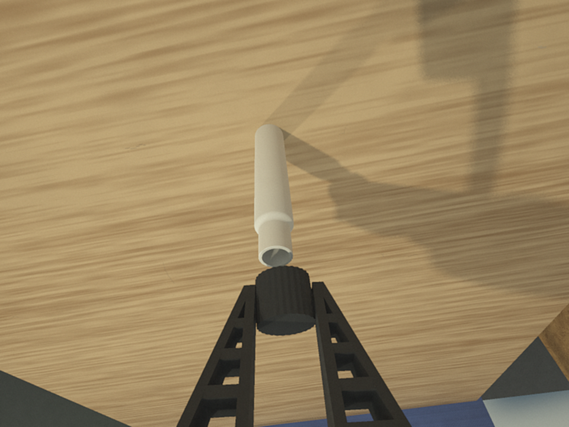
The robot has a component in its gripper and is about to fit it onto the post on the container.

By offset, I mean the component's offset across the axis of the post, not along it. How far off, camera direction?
4.5 mm too far from the camera.

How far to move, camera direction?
4.5 mm toward the camera.

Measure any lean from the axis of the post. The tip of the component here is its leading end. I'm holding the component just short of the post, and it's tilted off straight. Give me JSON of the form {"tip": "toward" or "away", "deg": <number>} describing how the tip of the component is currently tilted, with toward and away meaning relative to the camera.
{"tip": "toward", "deg": 6}

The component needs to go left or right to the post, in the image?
Left

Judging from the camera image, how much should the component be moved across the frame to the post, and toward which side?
1.9 mm toward the left

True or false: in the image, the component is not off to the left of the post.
True
